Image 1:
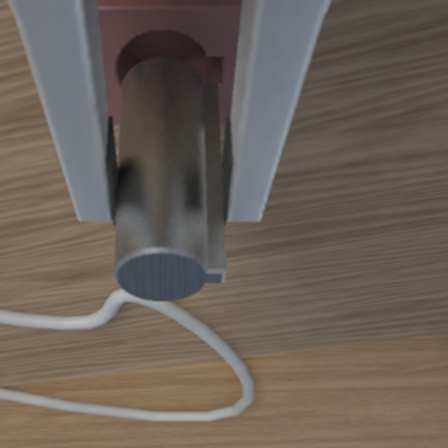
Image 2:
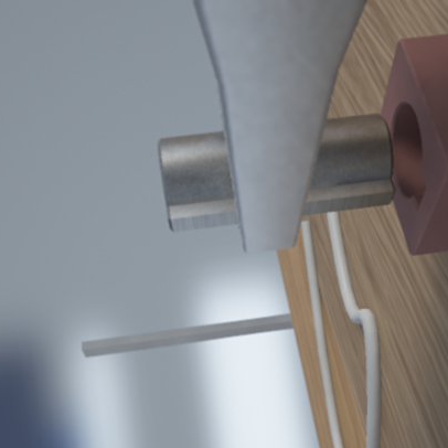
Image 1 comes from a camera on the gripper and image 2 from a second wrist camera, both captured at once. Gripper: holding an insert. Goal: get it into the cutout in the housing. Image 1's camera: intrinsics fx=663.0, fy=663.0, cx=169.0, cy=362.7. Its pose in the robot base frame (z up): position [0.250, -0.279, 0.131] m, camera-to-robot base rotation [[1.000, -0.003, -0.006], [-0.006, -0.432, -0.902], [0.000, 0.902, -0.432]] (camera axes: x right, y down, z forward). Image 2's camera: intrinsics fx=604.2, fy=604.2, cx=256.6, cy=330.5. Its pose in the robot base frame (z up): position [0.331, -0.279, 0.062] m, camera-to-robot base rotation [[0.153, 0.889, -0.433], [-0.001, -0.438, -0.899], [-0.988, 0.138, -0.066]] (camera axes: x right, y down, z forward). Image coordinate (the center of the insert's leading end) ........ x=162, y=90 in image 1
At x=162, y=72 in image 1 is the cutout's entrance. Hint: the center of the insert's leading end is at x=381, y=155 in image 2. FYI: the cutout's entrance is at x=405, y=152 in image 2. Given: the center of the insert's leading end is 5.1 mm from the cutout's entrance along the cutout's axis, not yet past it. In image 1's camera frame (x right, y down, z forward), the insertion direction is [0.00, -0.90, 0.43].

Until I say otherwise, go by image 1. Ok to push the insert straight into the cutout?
Yes. It's lined up and straight, so guide it straight in.
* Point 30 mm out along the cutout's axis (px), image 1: x=162, y=186
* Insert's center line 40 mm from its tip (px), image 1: x=161, y=252
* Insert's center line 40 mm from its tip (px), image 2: x=190, y=178
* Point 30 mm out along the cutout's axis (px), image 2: x=263, y=169
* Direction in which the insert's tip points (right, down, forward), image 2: [0.99, -0.14, 0.07]
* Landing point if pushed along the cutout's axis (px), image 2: x=404, y=152
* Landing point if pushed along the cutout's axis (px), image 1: x=162, y=72
